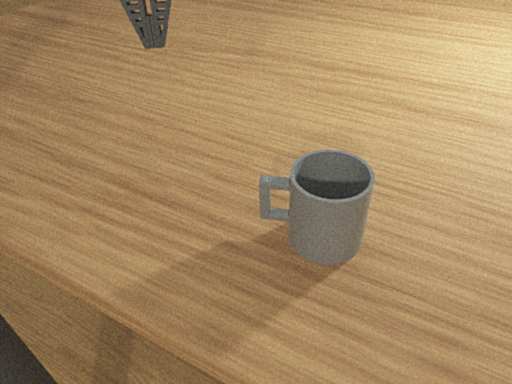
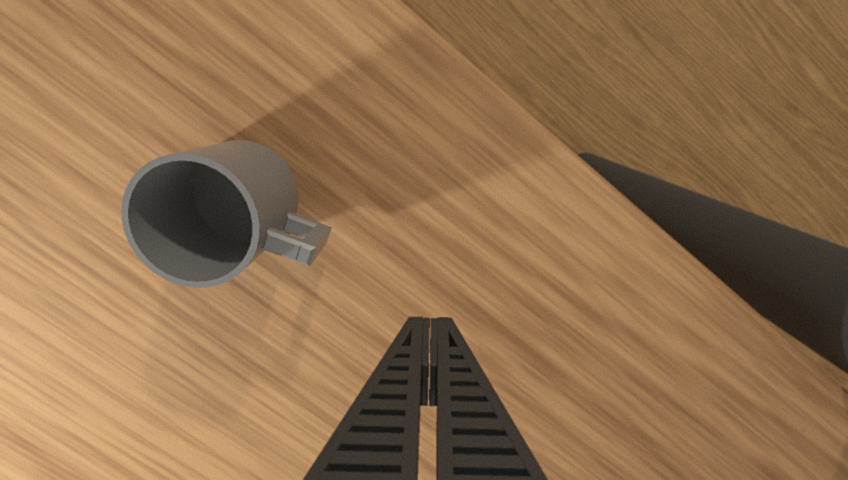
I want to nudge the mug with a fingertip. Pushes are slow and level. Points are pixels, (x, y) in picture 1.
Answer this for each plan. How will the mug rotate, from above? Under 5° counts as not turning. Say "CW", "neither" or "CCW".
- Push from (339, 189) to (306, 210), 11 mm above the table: CCW
